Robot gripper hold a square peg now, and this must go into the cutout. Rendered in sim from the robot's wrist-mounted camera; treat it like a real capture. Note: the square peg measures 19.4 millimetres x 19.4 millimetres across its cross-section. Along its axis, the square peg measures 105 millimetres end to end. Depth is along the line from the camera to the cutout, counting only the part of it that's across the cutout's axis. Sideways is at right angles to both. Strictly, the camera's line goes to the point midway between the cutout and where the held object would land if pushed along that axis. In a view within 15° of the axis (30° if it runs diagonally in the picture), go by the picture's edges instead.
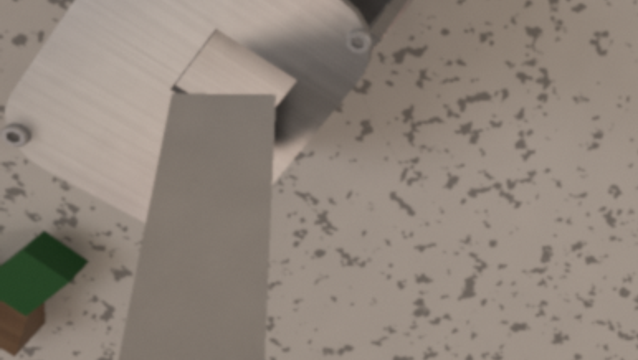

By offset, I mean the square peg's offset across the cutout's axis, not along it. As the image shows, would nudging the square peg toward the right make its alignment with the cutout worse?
Yes

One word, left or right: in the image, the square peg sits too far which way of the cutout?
right

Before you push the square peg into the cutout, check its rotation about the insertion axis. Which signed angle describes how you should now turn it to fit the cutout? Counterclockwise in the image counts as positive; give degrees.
-28°

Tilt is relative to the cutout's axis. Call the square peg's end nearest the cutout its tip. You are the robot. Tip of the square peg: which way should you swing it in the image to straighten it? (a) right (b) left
a

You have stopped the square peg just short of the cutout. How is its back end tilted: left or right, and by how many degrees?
Right, 20°

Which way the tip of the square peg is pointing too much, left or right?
It points too much to the left.

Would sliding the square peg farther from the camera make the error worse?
Yes

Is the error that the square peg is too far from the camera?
Yes

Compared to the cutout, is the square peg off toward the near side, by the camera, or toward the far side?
Toward the far side, 5 mm.
